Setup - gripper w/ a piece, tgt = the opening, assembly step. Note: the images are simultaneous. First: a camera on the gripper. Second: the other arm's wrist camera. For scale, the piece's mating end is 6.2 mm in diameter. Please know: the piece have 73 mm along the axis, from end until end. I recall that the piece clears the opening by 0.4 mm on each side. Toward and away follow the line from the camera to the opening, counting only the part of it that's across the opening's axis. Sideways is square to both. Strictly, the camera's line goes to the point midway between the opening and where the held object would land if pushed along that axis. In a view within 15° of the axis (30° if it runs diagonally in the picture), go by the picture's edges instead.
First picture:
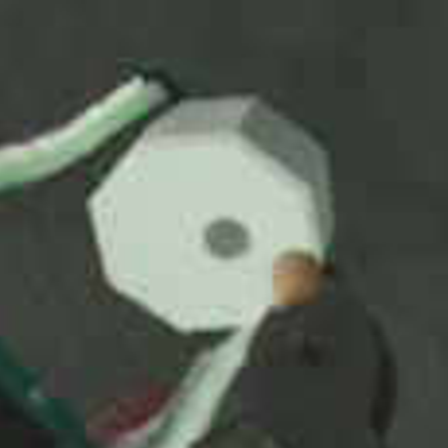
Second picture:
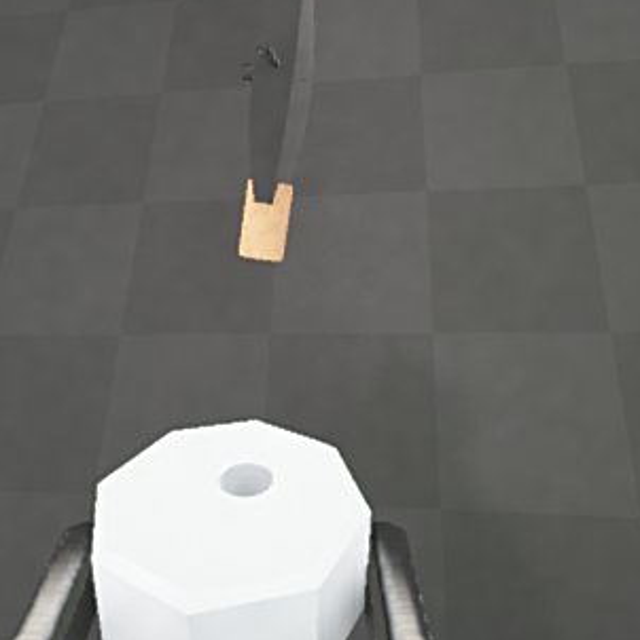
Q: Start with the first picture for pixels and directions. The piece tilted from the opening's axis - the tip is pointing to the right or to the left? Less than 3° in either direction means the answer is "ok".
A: left
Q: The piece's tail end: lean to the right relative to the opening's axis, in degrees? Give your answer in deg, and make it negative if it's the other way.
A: +13
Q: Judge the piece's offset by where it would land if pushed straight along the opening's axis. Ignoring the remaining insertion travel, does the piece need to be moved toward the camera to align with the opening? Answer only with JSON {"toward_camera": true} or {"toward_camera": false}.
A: {"toward_camera": false}
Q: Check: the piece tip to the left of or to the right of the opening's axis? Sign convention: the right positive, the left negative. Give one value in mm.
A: +10.0
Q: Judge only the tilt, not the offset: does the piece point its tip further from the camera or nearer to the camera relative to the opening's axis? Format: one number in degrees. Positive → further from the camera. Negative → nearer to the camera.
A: +7
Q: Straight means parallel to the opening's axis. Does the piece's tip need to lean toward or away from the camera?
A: It needs to lean toward the camera.
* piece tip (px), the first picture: [295, 270]
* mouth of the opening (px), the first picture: [226, 239]
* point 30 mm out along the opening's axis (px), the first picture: [173, 352]
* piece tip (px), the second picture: [260, 257]
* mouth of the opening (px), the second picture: [246, 478]
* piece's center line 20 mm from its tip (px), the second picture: [280, 113]
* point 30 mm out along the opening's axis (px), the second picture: [240, 253]
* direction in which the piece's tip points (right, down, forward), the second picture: [-0.14, 0.98, 0.11]
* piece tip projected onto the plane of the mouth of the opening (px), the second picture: [262, 409]
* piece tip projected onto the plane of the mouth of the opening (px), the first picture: [321, 187]
